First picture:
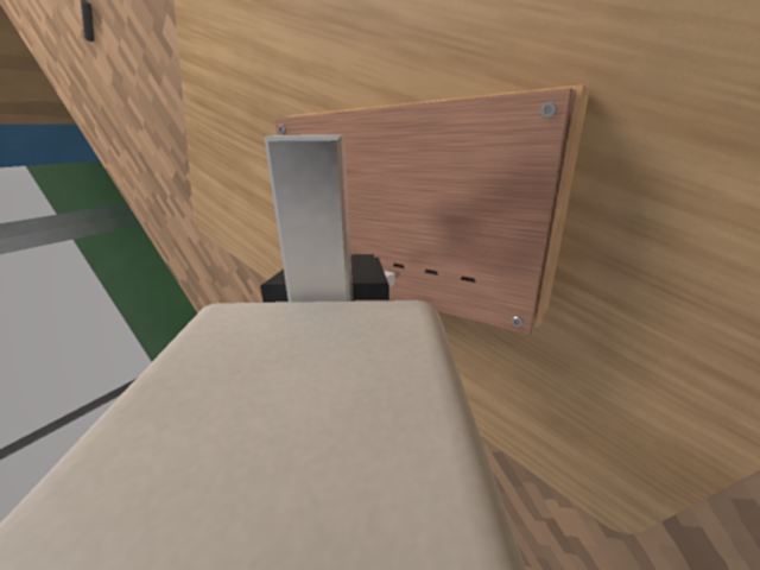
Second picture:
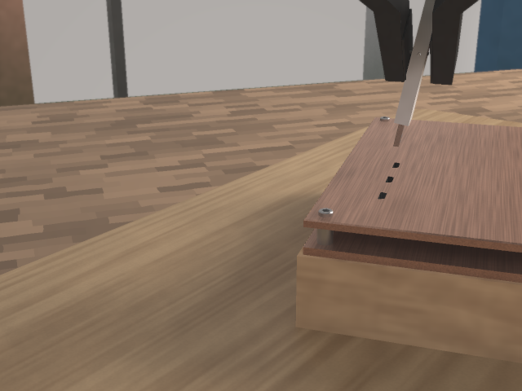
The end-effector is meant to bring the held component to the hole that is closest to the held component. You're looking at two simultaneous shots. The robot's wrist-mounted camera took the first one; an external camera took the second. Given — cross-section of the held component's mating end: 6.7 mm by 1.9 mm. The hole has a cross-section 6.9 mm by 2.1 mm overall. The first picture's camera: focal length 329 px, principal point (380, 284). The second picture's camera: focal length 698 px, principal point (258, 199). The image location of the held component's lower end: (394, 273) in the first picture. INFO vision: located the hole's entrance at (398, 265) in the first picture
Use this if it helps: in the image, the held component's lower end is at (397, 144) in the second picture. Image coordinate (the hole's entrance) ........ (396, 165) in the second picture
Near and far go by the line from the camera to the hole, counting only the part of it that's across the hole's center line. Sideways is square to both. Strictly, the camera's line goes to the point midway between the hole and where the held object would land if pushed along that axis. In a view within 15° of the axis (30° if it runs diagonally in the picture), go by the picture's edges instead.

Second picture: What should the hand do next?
Swing the held component's back end 10° left and 5° away from the camera, pivoting on its tip. Shift the held component 3.1 mm away from the camera. Then push it straight in.
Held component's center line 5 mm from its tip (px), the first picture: (389, 275)
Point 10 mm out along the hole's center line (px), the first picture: (387, 272)
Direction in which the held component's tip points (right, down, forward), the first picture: [0.51, -0.21, 0.84]
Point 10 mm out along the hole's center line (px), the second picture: (398, 138)
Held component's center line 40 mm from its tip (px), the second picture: (425, 33)
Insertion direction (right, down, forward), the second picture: [0.00, 0.94, 0.35]
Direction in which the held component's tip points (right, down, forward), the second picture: [-0.15, 0.88, 0.45]
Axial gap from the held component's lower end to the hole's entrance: 8.9 mm
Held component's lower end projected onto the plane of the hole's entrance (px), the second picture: (395, 167)
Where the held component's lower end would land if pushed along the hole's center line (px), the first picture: (404, 266)
